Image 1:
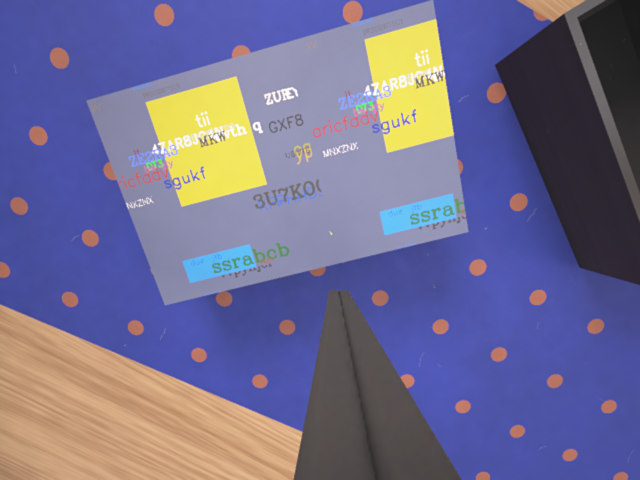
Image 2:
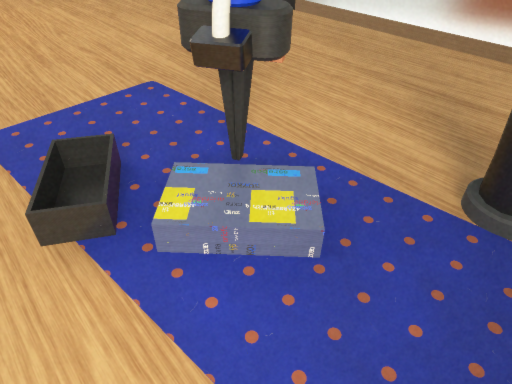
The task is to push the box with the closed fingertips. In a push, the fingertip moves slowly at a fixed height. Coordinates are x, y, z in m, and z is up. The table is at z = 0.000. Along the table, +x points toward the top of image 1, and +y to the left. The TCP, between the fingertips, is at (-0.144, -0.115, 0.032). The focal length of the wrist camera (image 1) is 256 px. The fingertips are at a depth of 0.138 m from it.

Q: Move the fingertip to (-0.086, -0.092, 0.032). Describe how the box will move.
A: It slides along with almost no turn.

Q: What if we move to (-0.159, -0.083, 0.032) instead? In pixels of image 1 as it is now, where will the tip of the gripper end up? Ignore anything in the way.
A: (278, 325)

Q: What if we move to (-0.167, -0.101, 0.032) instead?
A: (312, 339)

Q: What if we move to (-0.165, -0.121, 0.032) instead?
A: (348, 336)

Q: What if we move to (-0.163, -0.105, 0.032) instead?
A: (318, 333)

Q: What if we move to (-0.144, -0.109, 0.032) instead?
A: (327, 299)

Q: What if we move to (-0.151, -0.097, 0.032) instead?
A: (303, 312)

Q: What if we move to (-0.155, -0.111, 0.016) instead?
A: (328, 306)
